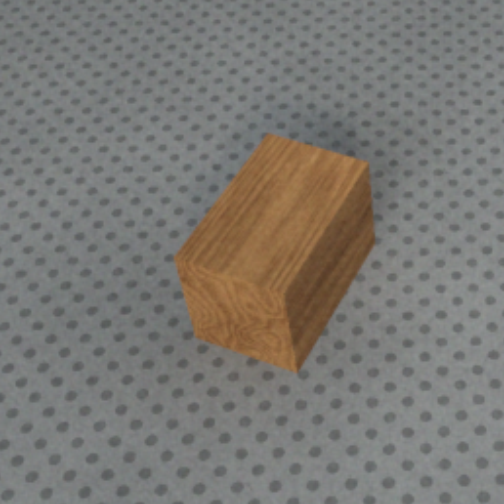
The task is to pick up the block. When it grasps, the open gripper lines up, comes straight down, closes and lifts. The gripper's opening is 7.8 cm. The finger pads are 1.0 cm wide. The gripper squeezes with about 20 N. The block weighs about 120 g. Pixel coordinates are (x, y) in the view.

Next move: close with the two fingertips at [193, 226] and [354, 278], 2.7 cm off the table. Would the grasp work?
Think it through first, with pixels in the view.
Way in: clear.
The fingers overlap it by 2.6 cm from their tips.
Width at the pads: 4.8 cm
Once gripped, the pads press on it head-on.
Weight: about 120 g
Center of mass: [282, 249], 0.4 cm horizontally from the middle of where it's gripped
The pads can hold that.
Answer: Yes
